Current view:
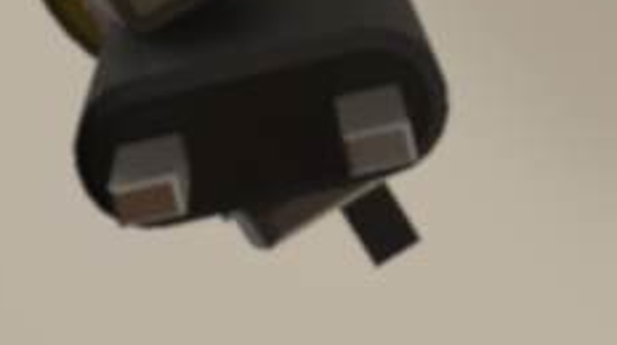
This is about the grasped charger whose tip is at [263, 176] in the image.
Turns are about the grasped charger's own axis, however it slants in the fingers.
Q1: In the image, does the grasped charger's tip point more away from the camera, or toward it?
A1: toward

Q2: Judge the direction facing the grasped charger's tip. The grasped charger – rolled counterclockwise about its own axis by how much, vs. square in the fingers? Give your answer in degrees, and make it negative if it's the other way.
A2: -18

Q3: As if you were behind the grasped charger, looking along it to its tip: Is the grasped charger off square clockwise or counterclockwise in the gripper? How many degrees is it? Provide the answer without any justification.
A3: counterclockwise, 18°
